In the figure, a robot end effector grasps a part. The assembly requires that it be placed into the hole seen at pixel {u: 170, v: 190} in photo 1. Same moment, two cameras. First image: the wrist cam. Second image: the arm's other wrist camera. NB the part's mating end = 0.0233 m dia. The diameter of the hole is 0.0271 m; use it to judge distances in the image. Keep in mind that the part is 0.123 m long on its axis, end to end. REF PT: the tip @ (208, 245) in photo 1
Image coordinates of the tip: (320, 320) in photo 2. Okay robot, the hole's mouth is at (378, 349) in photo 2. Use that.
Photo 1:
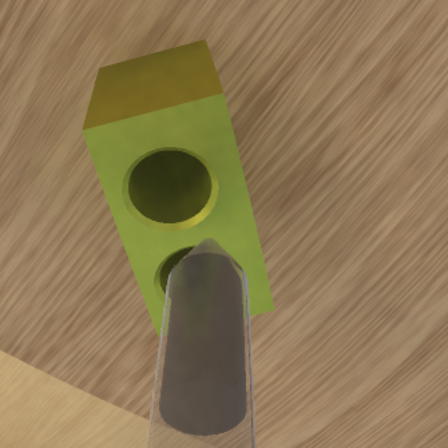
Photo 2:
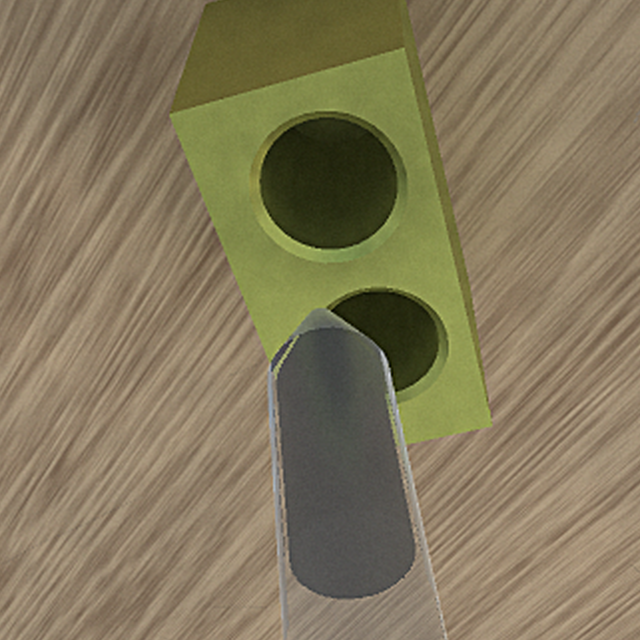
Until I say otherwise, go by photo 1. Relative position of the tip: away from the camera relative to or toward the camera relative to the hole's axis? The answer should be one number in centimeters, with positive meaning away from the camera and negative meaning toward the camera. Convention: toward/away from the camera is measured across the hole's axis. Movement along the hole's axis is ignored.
1.5
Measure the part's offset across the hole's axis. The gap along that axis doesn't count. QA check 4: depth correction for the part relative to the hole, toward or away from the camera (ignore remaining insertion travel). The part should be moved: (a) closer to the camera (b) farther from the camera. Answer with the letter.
a
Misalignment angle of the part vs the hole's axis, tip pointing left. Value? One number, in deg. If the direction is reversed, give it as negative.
-5.5
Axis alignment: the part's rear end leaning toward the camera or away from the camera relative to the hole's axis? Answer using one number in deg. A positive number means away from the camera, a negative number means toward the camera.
-0.8
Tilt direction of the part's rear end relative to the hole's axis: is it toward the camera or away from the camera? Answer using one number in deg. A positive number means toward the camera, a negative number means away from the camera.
0.8
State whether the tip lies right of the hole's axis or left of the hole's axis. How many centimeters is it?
right, 1.0 cm
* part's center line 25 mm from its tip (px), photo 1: (207, 294)
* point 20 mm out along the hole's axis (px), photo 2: (379, 404)
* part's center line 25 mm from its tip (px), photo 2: (330, 393)
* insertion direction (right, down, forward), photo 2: [-0.02, -0.69, 0.72]
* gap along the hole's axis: 1.1 cm
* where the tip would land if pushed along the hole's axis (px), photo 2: (321, 293)
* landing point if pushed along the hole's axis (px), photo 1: (206, 227)
